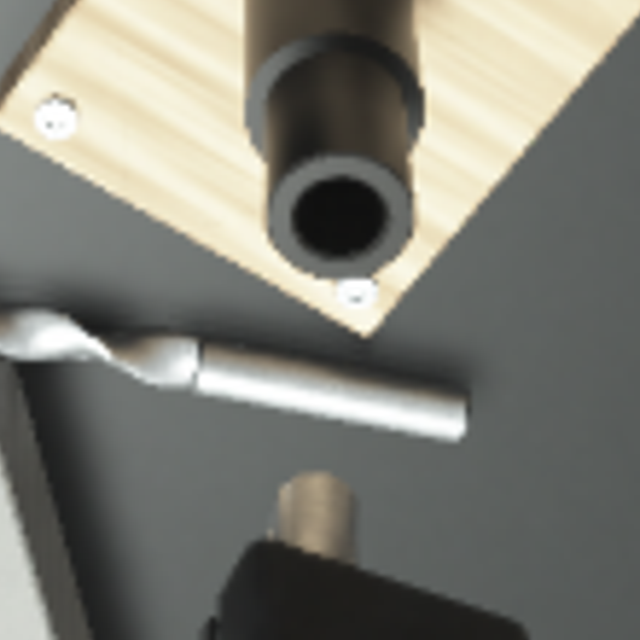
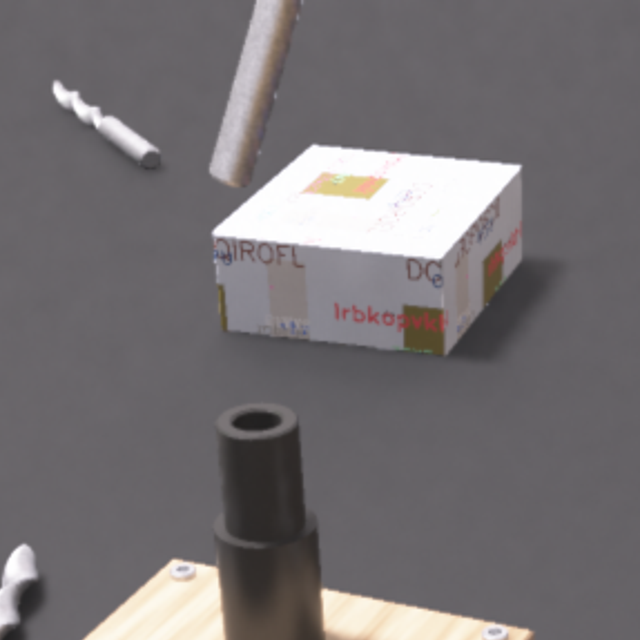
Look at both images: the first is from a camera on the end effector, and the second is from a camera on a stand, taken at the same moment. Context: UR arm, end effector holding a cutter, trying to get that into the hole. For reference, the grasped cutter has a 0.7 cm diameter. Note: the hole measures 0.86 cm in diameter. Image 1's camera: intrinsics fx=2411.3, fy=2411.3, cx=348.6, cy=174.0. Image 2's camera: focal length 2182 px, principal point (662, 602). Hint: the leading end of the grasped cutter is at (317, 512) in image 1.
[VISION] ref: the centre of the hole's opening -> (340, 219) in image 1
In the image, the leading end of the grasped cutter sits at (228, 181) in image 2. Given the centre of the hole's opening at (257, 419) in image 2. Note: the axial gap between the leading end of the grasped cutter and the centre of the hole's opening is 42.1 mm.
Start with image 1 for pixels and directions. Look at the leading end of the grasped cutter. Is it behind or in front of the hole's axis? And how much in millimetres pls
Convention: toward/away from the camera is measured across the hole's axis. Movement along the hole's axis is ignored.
1 mm behind
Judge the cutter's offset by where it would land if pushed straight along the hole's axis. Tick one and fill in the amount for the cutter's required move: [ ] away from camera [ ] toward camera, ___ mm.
Toward camera, 1 mm
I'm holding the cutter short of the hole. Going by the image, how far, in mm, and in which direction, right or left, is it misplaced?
3 mm, left
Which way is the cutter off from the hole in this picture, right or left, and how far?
Left, 3 mm
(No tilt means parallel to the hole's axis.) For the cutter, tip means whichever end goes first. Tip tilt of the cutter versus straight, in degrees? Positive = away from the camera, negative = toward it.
+20°
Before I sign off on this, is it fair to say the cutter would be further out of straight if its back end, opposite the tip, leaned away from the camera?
No
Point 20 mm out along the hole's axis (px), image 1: (346, 340)
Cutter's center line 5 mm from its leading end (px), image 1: (314, 533)
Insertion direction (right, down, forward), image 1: [-0.03, -0.51, 0.86]
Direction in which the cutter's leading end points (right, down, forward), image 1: [0.03, -0.18, 0.98]
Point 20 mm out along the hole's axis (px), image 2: (248, 312)
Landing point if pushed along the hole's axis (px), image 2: (248, 413)
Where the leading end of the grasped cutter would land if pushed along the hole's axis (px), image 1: (308, 230)
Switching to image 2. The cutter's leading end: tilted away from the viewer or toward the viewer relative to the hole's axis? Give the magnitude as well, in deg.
5 degrees toward
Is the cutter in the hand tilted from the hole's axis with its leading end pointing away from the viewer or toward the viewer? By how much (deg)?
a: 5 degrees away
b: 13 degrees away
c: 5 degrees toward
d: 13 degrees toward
c
